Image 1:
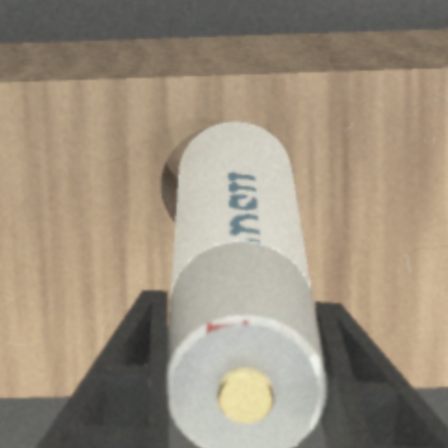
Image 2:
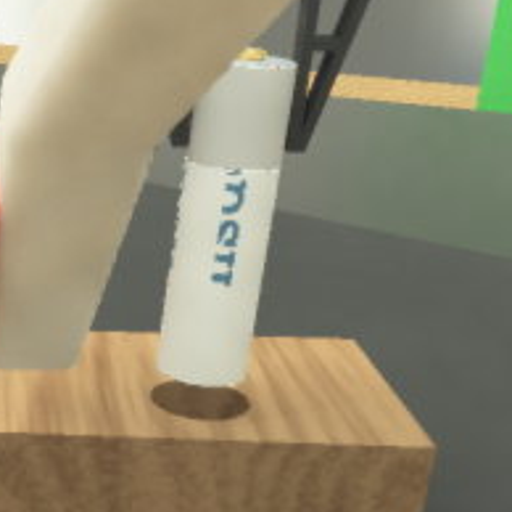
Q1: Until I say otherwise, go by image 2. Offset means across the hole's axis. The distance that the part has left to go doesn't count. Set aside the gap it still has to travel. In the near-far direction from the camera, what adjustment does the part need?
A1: Move it farther from the camera.

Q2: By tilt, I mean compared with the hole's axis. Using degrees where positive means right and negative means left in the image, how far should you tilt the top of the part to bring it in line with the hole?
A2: -2°

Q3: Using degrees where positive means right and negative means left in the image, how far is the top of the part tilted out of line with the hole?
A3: 2°

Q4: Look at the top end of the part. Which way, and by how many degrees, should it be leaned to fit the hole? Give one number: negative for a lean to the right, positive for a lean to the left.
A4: +2°

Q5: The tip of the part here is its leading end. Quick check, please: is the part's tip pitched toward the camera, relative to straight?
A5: Yes

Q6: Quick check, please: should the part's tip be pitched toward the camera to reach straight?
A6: No
